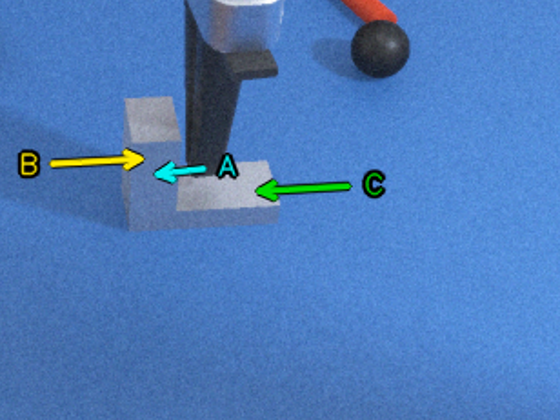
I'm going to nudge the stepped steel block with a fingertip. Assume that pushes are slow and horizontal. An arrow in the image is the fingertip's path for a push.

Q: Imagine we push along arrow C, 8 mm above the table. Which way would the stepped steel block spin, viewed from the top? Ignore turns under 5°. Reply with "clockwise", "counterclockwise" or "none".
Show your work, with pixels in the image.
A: The push goes from (348, 186) to (259, 191).
In the image, it goes mostly left.
The center of mass is at (173, 174). Projected to the push's height, it's at (172, 196).
The push's line passes through the center of mass.
Pushing left, through the center of mass, slides it with almost no turn.
Answer: none
